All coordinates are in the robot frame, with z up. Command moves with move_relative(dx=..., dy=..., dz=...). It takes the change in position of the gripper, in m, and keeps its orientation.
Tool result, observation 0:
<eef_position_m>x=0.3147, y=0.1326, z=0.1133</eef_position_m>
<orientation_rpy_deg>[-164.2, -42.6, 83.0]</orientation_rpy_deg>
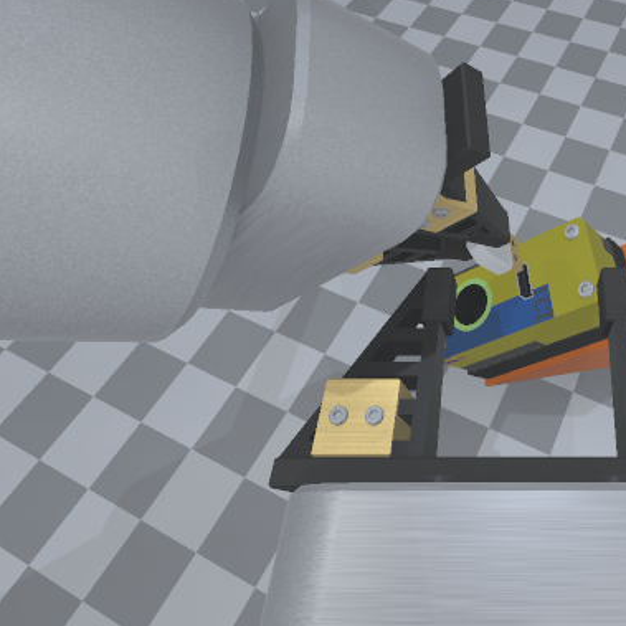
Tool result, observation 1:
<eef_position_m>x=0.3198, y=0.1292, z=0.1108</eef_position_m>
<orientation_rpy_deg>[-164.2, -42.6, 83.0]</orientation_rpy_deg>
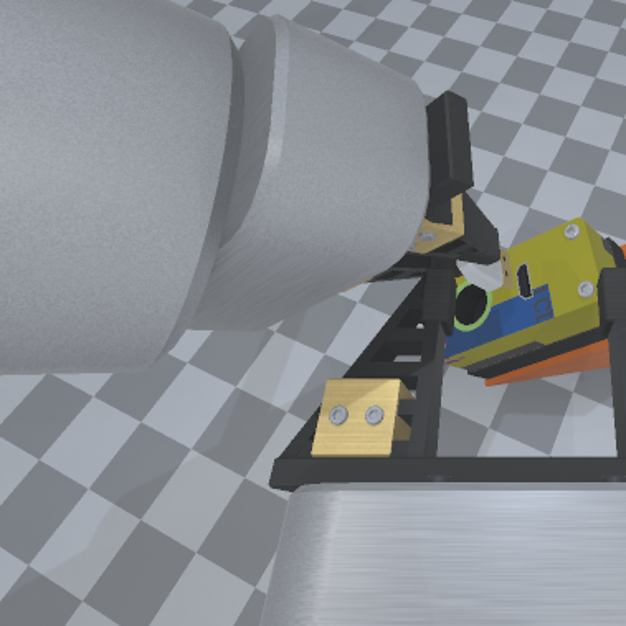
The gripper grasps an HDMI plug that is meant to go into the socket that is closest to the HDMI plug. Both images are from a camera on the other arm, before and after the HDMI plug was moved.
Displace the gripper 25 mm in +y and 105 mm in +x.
move_relative(dx=0.1050, dy=0.0250, dz=0.0000)
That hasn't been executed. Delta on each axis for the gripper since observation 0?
x=0.0051, y=-0.0034, z=-0.0025
